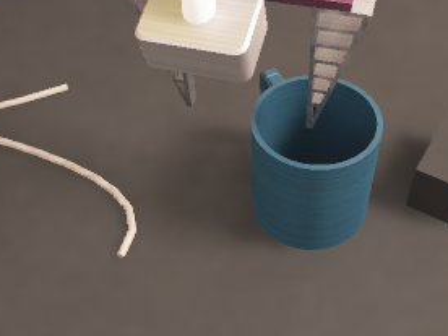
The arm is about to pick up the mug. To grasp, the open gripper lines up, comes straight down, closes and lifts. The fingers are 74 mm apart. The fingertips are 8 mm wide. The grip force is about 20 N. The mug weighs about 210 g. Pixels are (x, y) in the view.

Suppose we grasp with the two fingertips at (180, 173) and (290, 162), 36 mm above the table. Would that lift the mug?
Yes.
